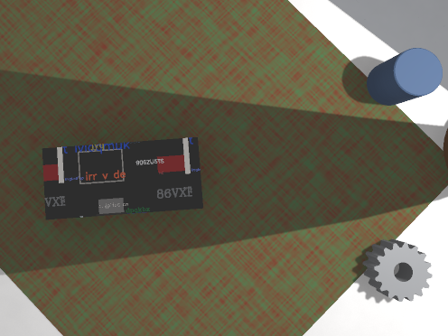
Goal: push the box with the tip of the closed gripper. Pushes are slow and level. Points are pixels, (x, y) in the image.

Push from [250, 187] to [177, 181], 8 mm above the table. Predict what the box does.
It slides along with almost no turn.
